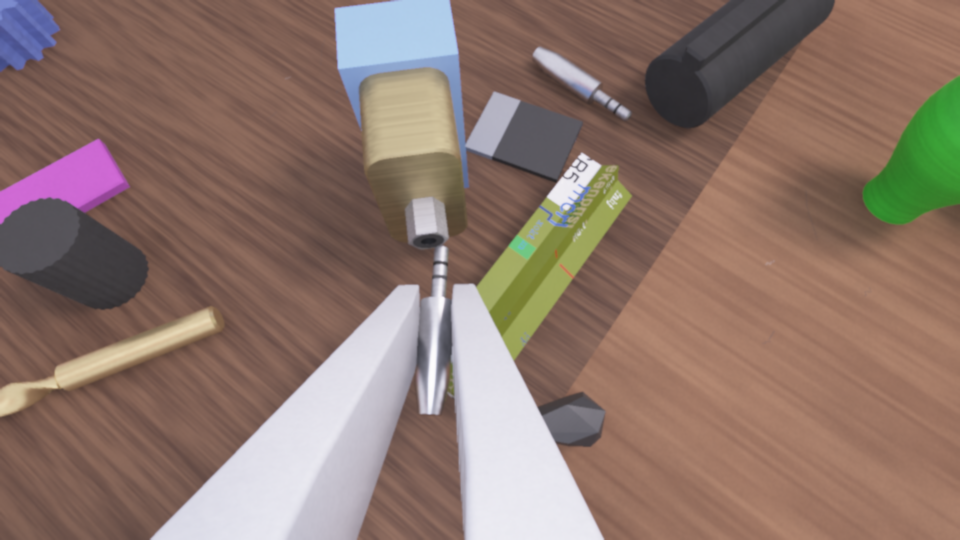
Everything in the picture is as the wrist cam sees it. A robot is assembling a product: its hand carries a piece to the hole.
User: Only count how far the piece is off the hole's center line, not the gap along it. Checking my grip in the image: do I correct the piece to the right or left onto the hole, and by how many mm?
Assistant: Left, 2.9 mm
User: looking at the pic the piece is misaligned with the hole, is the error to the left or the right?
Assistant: to the right
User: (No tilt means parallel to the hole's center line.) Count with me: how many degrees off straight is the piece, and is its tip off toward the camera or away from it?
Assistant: 2 degrees, toward the camera.
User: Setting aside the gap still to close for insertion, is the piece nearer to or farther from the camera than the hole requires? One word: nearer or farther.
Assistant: farther
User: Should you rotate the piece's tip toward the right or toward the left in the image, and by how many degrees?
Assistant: Toward the left, 10°
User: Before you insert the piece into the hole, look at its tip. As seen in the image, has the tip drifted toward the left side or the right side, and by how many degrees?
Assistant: The right side, 10 degrees
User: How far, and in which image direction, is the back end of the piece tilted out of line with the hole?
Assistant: 10° to the left
